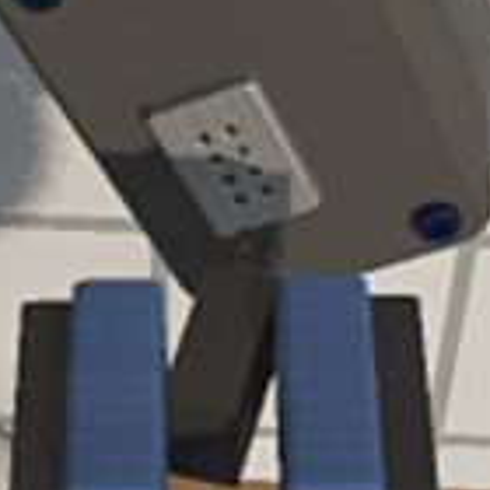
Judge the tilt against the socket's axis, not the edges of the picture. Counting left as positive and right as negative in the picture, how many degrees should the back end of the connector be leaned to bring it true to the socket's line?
-13°

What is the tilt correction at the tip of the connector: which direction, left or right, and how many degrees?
Left, 13°

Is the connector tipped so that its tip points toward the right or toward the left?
Its tip points toward the right.

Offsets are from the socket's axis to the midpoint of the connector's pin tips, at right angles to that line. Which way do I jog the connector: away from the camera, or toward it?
toward

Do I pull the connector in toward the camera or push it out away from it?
Pull it in toward the camera, 2.1 mm.

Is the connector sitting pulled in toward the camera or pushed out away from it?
Pushed out away from the camera, 2.1 mm.

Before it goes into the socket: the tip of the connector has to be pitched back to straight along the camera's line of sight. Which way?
Away from the lens

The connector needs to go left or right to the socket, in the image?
Left

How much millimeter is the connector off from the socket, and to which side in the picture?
2.5 mm to the right

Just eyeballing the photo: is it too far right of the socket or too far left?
It's too far right.

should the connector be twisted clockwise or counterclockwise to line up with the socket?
counterclockwise
